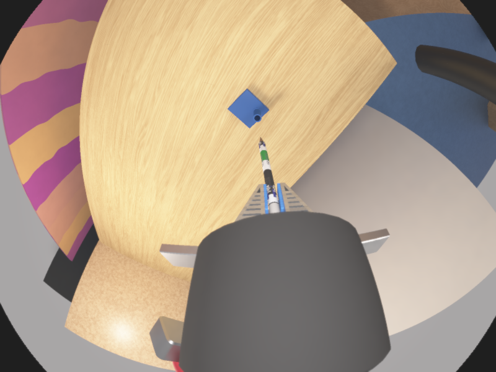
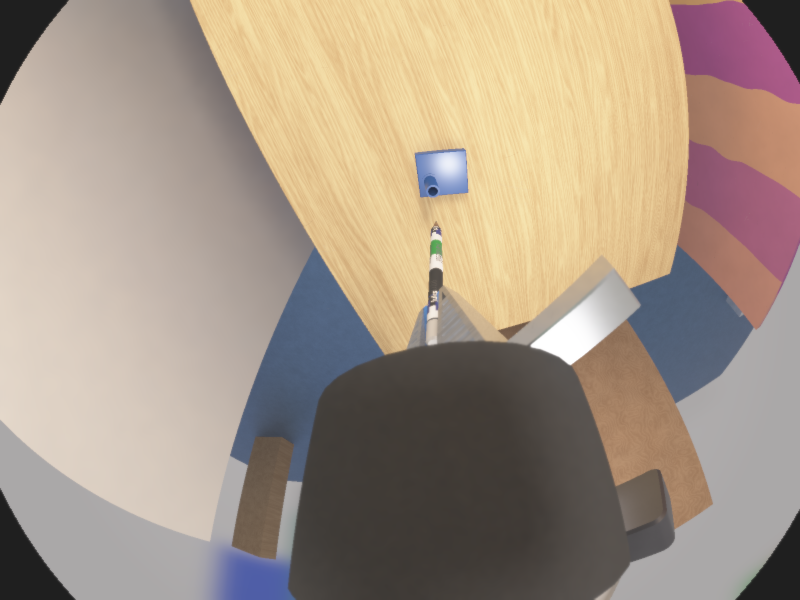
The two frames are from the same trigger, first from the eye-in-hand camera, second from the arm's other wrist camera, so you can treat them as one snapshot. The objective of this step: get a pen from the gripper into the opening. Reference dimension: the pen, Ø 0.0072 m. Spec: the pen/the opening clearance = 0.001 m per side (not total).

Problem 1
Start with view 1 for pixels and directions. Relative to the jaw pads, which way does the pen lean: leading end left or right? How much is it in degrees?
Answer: Left, 3°
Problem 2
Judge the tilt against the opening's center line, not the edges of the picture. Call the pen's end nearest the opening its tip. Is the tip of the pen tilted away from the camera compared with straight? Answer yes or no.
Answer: no
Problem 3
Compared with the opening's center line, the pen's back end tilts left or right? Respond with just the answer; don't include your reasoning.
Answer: Right
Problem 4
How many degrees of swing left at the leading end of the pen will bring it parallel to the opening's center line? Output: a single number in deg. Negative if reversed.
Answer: -3
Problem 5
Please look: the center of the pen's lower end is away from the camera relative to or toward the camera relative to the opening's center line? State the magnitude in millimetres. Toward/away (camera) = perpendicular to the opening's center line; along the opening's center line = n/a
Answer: Away, 3 mm
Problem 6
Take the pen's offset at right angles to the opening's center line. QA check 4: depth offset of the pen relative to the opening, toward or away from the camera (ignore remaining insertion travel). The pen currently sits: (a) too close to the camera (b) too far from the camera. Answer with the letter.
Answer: b
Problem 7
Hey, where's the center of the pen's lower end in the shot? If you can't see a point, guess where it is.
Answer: (260, 137)
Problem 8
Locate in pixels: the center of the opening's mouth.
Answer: (257, 118)
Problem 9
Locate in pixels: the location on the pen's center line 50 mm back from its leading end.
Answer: (265, 162)
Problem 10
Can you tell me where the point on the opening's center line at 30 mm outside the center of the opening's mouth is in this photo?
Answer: (257, 124)
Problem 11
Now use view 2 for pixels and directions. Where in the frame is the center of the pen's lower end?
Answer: (436, 221)
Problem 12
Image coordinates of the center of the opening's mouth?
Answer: (433, 191)
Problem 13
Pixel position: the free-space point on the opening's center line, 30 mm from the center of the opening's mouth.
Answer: (436, 202)
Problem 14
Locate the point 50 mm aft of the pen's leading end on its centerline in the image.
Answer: (436, 258)
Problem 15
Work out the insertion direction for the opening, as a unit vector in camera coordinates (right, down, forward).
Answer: [0.00, -0.64, 0.77]
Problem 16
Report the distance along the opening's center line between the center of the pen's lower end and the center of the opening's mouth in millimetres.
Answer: Can't tell exactly from this far: roughly 48 to 75 mm. A closer look would help.
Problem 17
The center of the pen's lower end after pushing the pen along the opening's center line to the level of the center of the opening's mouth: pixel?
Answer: (428, 191)
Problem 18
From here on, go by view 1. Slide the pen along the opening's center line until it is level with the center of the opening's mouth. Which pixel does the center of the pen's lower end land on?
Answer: (259, 119)
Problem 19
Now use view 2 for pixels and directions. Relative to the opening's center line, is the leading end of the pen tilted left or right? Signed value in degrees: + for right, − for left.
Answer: 5
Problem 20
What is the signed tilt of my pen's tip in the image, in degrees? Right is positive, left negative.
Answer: 5°
